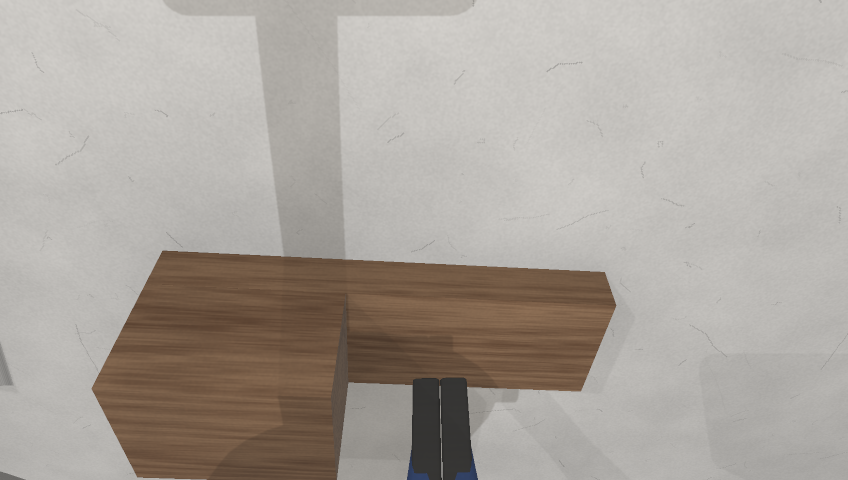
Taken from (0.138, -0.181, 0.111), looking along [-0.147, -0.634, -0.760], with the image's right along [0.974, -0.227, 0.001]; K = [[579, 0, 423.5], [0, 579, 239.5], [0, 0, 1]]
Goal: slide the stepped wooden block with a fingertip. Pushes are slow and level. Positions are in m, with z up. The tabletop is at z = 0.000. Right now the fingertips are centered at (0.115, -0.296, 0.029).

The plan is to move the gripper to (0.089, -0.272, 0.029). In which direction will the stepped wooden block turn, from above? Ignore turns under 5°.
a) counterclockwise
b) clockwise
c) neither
a
